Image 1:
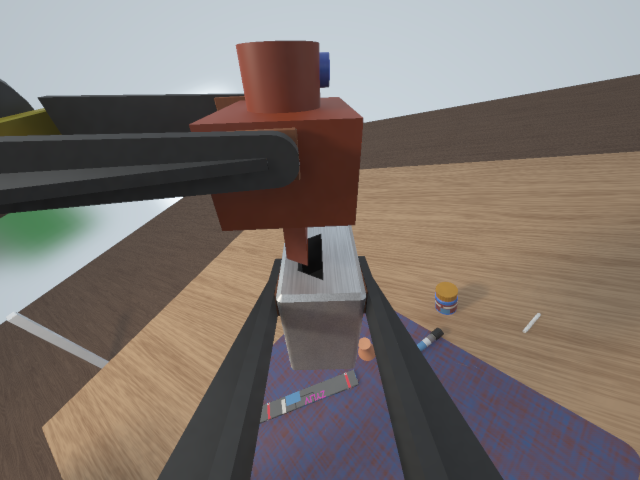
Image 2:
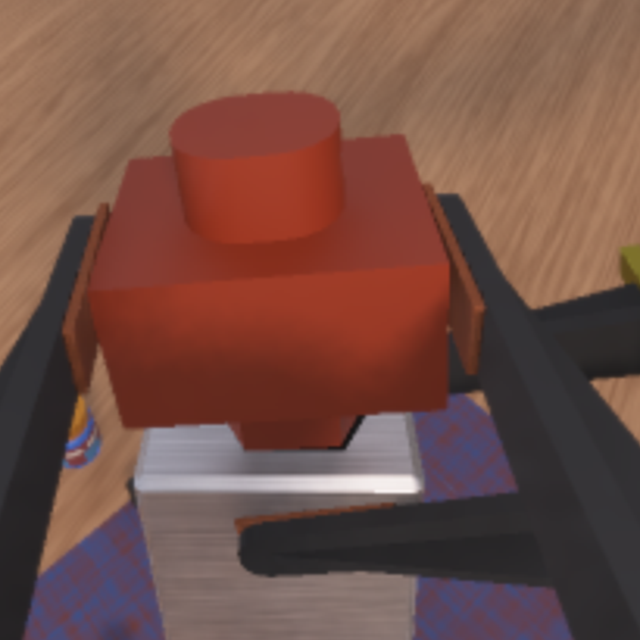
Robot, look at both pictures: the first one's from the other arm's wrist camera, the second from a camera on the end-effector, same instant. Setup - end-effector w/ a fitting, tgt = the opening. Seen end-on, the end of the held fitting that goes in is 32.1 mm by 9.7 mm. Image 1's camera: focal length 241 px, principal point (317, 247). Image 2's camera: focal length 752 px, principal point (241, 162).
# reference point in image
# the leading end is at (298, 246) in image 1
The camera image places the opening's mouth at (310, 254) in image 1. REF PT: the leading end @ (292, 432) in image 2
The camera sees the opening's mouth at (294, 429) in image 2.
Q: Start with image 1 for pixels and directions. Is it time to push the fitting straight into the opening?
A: No. Tilt the fitting's tail end 3° closer to the camera, pivoting on its leading end. Shift the fitting 0.6 cm right. Then slide it straight in.
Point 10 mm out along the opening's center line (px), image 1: (309, 239)
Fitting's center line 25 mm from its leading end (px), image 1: (293, 200)
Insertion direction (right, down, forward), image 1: [0.03, 0.77, 0.64]
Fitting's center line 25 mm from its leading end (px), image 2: (282, 347)
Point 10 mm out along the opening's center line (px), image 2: (292, 398)
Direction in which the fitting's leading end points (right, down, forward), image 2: [0.12, 0.87, 0.48]
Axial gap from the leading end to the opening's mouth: 0.6 cm
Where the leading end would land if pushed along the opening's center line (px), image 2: (293, 450)
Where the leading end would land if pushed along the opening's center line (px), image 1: (298, 254)

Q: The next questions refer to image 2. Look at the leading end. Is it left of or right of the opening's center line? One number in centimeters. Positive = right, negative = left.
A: 0.0
